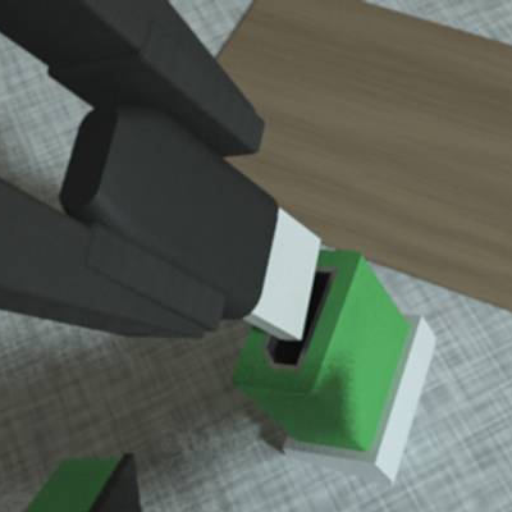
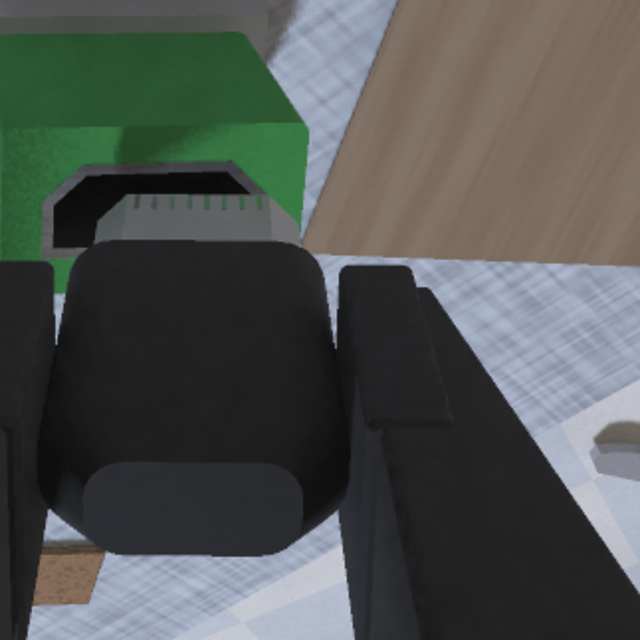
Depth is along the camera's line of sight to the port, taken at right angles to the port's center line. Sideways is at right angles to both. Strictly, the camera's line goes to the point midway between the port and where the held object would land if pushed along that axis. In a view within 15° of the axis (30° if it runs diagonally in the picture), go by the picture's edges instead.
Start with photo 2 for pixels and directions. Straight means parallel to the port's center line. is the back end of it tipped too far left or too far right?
left

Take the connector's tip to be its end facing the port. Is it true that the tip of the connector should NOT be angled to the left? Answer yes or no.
no

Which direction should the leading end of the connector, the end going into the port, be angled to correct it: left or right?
left

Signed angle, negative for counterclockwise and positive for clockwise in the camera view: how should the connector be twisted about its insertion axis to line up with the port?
2°

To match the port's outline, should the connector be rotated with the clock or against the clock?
with

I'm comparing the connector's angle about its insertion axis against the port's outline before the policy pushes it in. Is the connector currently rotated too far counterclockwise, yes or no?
Yes.

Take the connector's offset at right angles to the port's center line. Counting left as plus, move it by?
3.1 mm

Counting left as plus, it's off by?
-3.1 mm

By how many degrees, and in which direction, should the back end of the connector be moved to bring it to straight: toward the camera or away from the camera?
8°, away from the camera

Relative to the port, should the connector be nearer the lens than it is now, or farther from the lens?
Nearer

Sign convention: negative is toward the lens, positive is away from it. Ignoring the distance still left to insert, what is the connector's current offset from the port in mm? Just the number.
1.8
